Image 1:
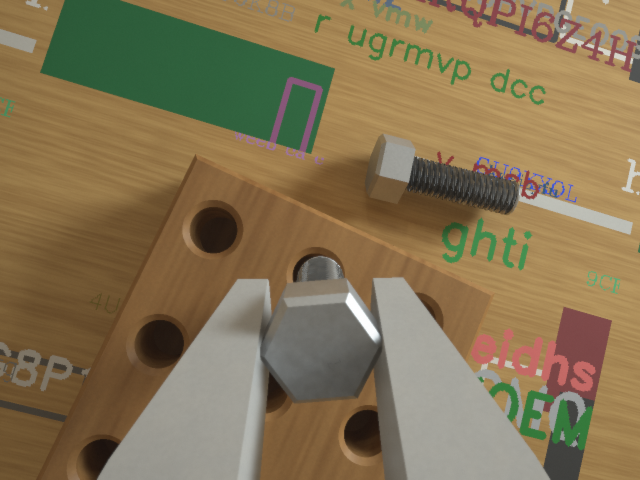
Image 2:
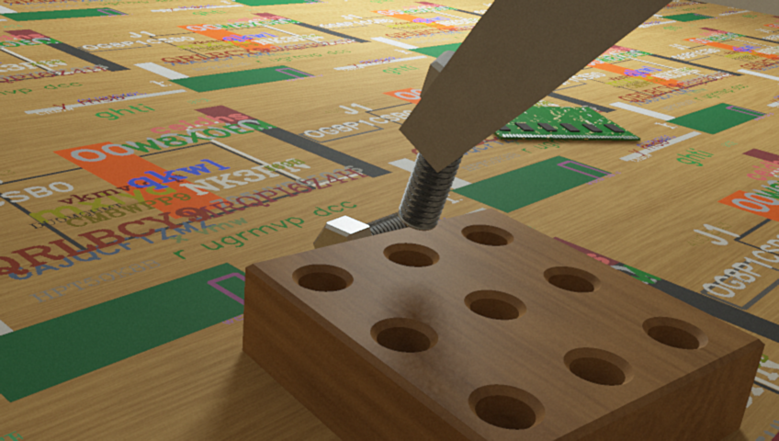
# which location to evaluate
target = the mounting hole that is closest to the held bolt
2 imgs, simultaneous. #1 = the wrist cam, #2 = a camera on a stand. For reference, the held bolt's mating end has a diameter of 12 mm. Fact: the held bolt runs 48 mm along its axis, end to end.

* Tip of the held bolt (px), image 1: [320, 277]
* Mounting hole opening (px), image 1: [316, 276]
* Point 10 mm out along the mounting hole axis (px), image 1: [320, 276]
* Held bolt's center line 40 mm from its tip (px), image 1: [321, 333]
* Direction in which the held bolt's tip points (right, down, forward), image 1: [0.00, -0.18, 0.98]
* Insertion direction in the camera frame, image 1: [-0.12, 0.07, 0.99]
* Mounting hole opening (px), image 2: [411, 254]
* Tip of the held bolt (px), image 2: [417, 218]
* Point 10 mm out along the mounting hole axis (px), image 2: [415, 222]
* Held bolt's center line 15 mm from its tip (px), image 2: [432, 175]
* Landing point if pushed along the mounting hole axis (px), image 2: [412, 255]
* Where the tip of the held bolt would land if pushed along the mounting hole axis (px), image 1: [315, 277]

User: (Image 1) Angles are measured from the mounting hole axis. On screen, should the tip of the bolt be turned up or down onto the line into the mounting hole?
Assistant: down

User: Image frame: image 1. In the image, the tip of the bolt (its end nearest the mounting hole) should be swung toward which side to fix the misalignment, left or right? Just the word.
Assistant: left

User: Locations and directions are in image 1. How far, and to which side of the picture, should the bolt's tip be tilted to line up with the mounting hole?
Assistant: 6° to the left

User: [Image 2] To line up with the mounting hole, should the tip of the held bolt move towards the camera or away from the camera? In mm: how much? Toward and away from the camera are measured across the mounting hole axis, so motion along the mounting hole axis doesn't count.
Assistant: 0 mm

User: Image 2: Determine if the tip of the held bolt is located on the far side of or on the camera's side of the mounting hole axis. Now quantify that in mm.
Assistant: 0 mm
